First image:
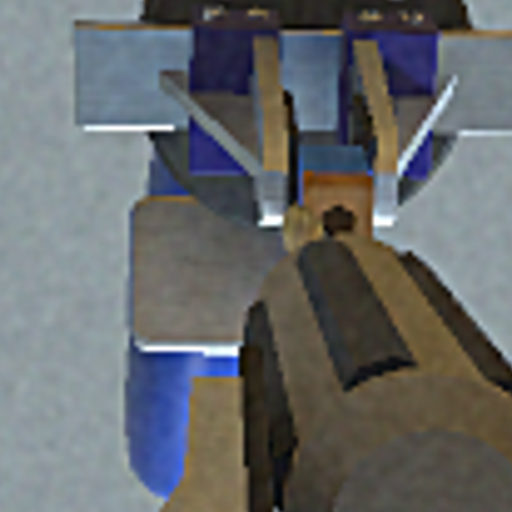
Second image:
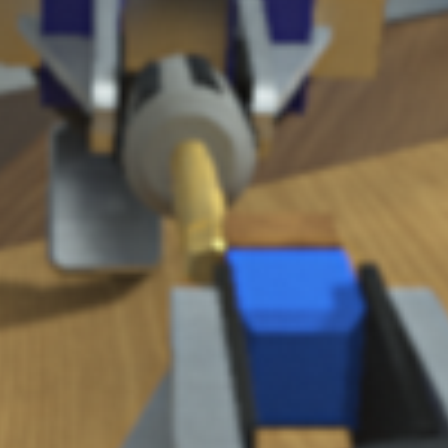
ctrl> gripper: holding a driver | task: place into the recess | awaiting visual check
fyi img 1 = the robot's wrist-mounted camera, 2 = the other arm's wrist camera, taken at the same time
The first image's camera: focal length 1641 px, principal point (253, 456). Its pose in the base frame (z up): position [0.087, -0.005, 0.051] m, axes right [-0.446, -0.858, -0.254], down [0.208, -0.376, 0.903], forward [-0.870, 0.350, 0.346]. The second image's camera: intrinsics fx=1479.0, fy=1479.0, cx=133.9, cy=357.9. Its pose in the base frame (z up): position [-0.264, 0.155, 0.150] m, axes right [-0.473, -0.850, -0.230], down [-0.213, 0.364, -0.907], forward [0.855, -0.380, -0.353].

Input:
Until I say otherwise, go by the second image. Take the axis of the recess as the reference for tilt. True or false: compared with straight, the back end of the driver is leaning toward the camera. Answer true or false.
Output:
false
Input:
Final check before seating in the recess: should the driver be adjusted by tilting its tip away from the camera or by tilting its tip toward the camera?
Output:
It should be adjusted by tilting its tip 10° away from the camera.
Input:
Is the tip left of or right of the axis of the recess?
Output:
Left
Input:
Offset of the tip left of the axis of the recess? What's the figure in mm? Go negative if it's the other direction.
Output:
+6.3
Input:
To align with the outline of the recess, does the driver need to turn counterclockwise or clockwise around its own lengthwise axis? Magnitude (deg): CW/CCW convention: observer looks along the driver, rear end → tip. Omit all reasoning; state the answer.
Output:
Clockwise, 12 degrees
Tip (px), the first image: (297, 222)
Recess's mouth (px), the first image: (338, 224)
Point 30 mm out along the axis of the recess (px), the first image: (353, 296)
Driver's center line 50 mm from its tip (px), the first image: (323, 281)
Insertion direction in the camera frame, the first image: [-0.03, -0.44, 0.90]
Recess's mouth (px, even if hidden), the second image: (274, 268)
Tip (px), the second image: (211, 269)
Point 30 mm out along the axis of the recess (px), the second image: (253, 168)
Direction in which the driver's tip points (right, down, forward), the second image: [-0.01, 0.28, -0.96]
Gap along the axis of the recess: 1.2 mm
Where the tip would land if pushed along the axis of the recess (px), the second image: (211, 274)
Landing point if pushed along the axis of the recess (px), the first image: (297, 219)
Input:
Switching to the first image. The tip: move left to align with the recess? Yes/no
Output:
No
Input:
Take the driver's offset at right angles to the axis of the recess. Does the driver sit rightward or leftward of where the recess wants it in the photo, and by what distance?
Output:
Leftward, 5.9 mm
